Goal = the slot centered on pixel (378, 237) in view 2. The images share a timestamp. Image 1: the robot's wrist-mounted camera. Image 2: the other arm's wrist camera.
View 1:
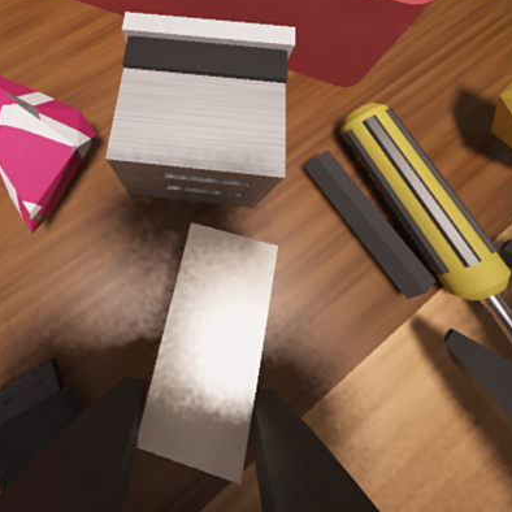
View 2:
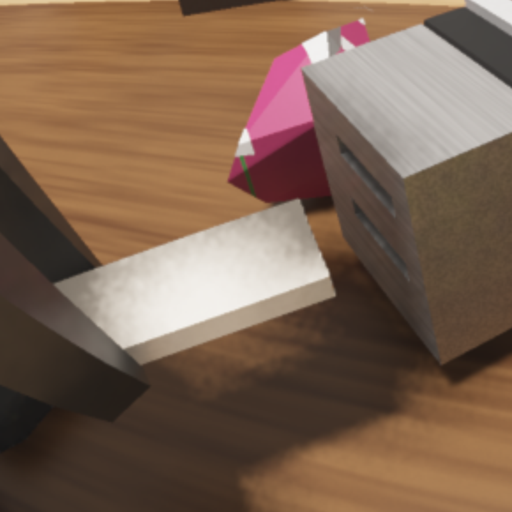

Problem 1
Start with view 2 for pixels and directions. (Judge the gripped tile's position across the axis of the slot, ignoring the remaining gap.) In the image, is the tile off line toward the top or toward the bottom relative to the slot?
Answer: Toward the top

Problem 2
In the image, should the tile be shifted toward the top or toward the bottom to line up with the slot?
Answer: Toward the bottom

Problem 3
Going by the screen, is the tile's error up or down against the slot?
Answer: The error is up on the screen.

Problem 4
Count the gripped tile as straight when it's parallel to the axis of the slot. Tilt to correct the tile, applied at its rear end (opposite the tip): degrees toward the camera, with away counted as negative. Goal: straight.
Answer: 7°

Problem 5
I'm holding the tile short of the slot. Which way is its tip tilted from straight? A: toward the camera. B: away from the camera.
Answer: A

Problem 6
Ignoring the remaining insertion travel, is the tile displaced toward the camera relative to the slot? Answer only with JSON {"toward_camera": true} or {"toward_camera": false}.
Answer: {"toward_camera": true}

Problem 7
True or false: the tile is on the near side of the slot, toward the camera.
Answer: True

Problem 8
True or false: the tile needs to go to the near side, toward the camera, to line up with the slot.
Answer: False

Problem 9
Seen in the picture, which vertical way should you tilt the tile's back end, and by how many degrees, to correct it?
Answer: Down, 6°

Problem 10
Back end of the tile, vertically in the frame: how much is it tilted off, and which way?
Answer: 6°, up
